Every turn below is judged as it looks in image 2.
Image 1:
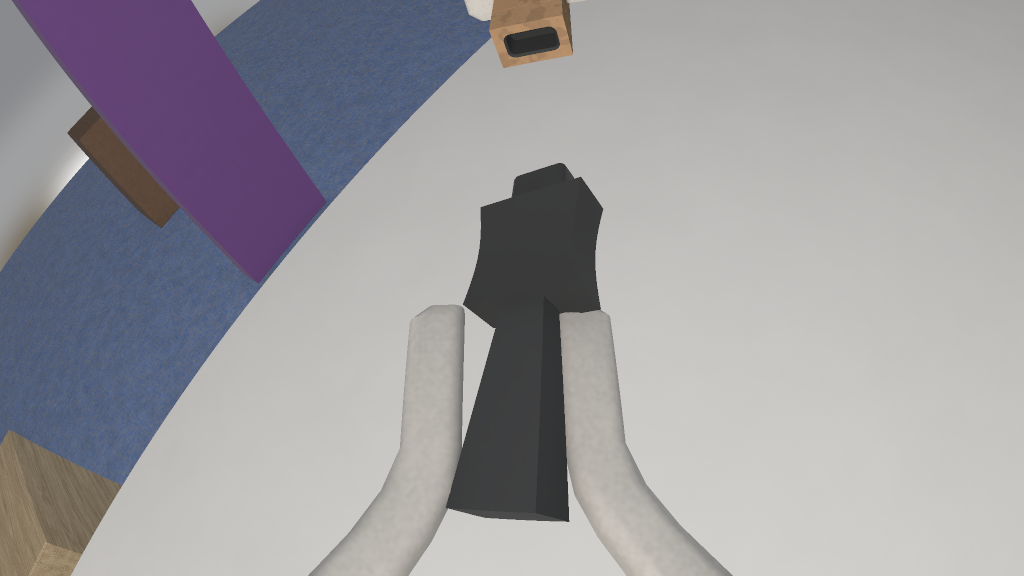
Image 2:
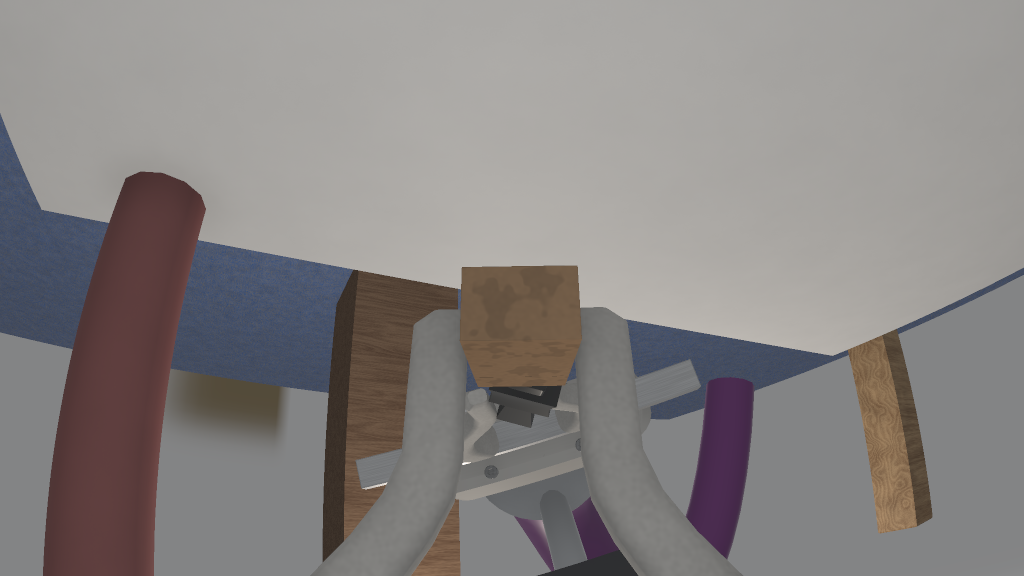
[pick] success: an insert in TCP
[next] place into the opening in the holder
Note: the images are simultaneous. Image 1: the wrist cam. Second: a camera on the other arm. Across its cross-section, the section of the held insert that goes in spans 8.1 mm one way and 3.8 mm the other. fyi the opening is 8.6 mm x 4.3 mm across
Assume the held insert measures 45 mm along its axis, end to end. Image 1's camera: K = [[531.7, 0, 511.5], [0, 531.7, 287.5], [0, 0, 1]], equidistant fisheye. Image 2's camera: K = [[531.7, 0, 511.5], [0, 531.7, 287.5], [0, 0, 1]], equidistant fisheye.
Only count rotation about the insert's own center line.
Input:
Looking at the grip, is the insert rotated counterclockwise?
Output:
no

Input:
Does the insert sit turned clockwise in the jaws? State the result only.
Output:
yes
